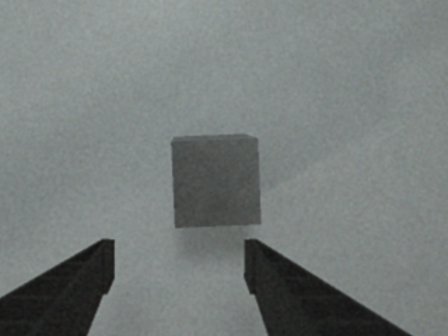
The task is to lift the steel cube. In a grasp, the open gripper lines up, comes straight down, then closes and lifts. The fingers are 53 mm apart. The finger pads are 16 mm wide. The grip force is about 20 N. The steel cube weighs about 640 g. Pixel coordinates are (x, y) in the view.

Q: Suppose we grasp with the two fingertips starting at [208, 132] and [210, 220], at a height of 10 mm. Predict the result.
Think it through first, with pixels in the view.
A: Way in: clear.
The fingers overlap it by 33 mm from their tips.
Width at the pads: 43 mm
Once gripped, the pads press on it head-on.
Weight: about 640 g
Center of mass: [212, 175], 1 mm horizontally from the middle of where it's gripped
The pads can hold that.
Answer: It's held firmly, and lifts cleanly.
